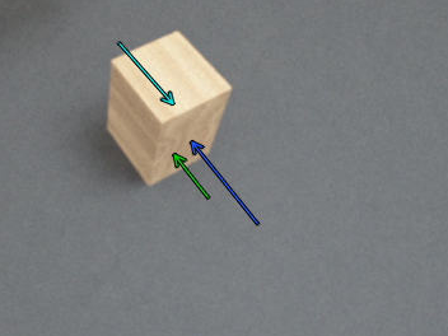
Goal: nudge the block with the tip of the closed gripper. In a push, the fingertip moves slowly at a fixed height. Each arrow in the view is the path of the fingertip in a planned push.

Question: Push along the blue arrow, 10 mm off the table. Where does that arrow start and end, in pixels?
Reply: From [257, 223] to [192, 142]

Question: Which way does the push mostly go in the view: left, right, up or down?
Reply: up

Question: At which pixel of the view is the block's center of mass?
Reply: [163, 110]

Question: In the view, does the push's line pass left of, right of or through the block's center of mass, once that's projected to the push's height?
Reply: Right of it

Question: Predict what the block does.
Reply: It slides, and turns counterclockwise by about 25° (seen from above).
